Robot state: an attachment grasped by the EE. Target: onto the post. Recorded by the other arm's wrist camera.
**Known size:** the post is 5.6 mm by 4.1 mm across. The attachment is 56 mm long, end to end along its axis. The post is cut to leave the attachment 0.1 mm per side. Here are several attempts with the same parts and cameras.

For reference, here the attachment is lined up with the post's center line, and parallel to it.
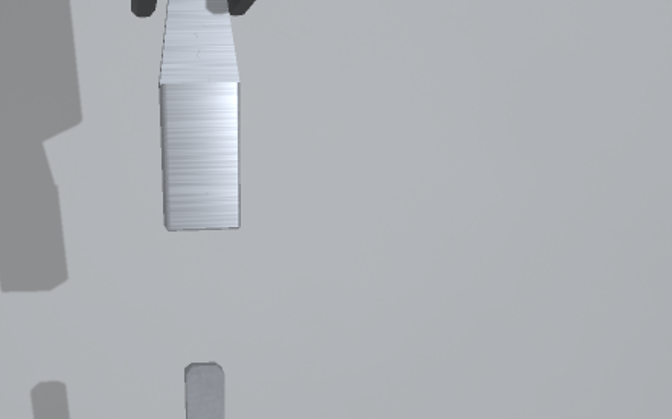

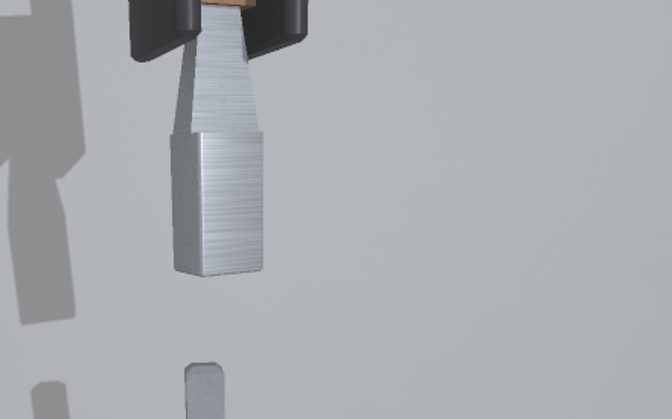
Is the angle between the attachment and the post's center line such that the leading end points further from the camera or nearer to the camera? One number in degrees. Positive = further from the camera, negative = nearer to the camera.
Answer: 0
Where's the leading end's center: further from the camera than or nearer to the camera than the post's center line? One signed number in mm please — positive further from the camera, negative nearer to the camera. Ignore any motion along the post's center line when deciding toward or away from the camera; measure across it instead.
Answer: -0.3
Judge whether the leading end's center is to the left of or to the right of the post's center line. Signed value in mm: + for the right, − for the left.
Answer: +2.3
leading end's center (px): (217, 270)

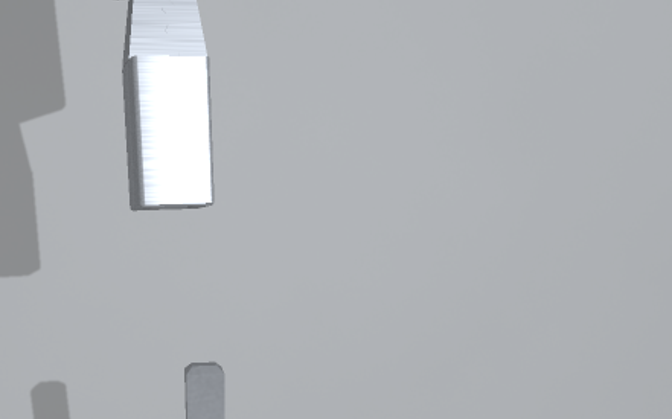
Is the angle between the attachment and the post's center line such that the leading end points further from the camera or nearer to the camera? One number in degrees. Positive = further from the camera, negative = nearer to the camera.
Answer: -6
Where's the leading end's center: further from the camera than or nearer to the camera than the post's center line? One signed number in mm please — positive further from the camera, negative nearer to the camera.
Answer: -2.0
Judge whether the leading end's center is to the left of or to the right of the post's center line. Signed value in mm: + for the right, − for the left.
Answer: -4.1
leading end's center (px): (171, 208)

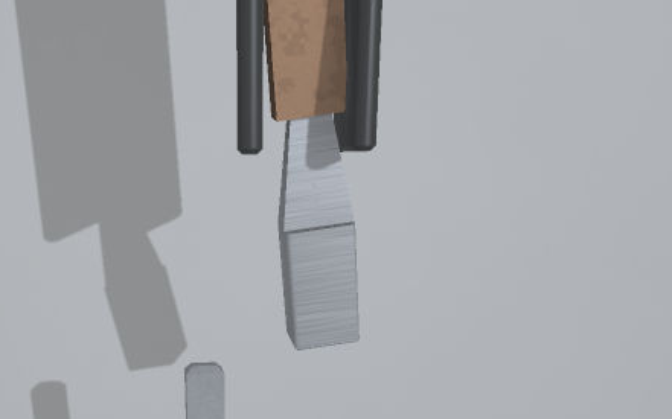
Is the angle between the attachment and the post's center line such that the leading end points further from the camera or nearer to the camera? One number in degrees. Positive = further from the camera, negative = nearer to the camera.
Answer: +10
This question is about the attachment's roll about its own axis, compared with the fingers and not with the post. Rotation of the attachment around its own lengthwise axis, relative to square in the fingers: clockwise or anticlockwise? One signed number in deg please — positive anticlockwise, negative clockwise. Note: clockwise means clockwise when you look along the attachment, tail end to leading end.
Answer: +7
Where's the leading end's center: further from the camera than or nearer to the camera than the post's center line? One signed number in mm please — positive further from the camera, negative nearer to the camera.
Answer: +12.5
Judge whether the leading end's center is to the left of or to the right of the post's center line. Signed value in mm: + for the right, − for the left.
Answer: +18.2
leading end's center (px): (322, 336)
